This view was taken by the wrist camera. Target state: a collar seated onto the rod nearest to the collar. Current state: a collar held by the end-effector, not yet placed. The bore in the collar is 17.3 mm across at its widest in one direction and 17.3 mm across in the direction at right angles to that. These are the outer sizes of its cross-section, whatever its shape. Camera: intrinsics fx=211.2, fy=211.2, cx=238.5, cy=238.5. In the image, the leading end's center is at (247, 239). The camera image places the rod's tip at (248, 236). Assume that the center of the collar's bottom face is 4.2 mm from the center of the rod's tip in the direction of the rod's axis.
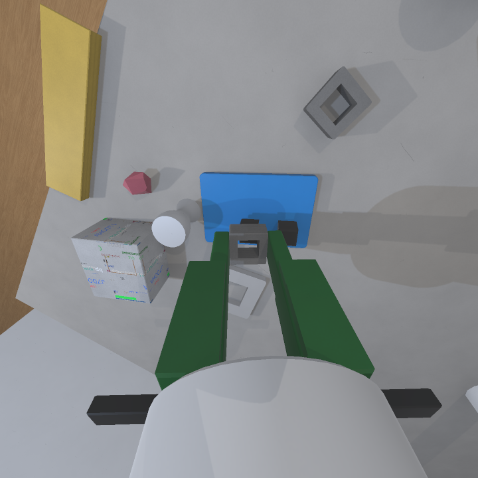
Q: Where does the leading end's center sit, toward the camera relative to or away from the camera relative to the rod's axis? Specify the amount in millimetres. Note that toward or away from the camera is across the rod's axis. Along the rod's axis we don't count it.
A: Away, 0.9 mm
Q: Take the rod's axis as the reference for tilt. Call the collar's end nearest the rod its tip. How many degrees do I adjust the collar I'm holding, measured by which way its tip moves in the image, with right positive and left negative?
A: 9°
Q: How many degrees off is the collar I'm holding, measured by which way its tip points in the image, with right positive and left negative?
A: -9°
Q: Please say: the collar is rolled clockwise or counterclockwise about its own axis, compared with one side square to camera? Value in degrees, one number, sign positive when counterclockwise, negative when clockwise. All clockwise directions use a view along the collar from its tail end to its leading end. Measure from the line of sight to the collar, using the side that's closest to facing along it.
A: -5
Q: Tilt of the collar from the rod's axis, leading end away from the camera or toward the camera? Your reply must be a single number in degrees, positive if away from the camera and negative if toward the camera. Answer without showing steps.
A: -1
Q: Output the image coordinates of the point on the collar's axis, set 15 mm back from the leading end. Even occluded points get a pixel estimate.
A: (248, 248)
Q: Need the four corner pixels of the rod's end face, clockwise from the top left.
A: (240, 228), (256, 229), (255, 243), (240, 242)
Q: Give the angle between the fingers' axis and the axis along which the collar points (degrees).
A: 0°
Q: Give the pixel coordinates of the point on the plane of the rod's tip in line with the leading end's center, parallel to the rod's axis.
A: (247, 237)
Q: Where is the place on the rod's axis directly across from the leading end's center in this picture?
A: (247, 238)
